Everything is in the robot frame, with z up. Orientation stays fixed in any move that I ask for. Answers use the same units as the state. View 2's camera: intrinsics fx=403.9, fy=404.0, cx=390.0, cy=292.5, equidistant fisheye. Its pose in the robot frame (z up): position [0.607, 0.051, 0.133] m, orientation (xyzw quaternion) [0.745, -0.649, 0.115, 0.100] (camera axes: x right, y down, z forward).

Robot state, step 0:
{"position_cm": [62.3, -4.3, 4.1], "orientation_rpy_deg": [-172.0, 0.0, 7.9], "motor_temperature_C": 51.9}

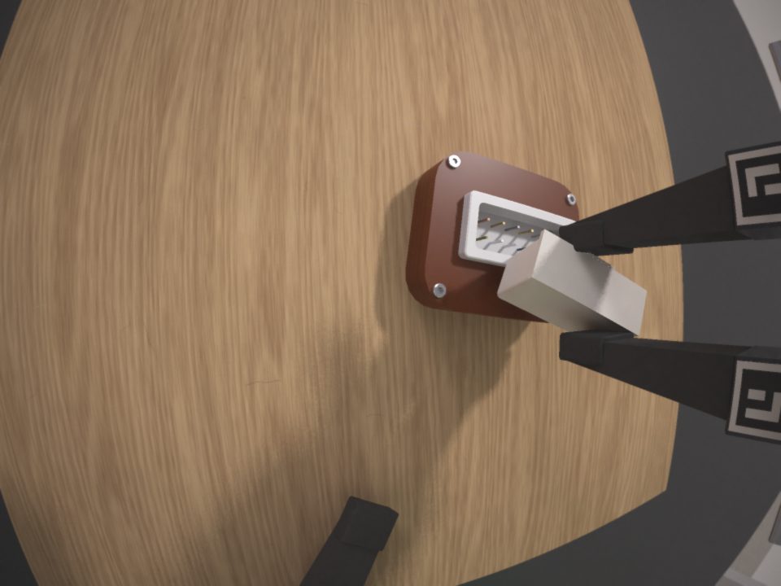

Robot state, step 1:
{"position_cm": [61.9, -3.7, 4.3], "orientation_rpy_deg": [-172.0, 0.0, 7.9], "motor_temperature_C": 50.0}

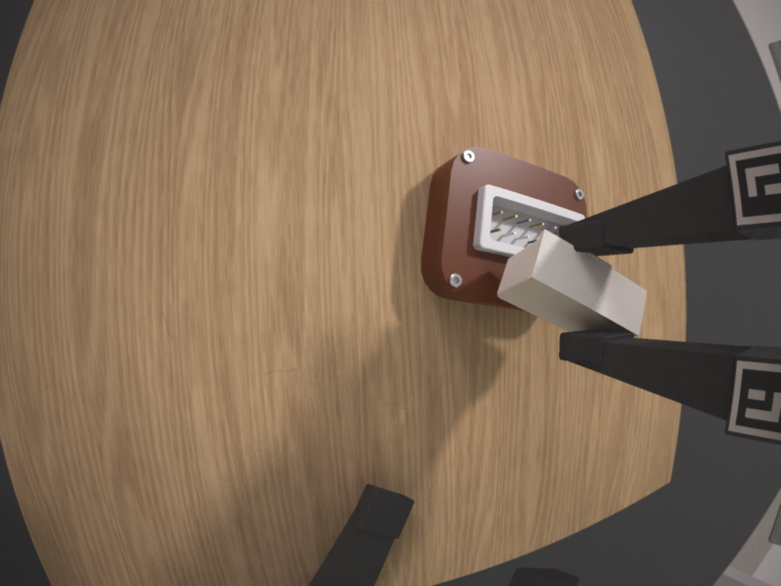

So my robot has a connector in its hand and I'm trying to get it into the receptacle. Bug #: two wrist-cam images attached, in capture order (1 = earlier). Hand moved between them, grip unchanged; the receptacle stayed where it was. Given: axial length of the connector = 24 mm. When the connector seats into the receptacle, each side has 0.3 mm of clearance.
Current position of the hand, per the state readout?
[61.9, -3.7, 4.3]
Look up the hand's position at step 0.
[62.3, -4.3, 4.1]
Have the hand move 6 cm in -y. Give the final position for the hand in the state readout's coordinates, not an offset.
[61.9, -9.7, 4.3]
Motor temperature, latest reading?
50.0 C
